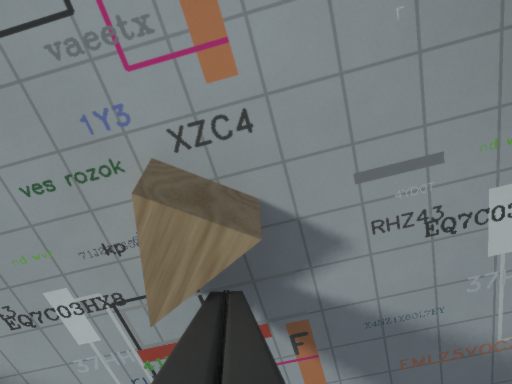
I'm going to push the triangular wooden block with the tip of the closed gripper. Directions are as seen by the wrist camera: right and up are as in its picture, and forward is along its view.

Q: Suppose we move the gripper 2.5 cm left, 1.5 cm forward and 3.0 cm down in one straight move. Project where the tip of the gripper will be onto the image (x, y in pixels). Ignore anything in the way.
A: (167, 373)

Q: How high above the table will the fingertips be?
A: 1.2 cm

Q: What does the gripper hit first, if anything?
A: Nothing
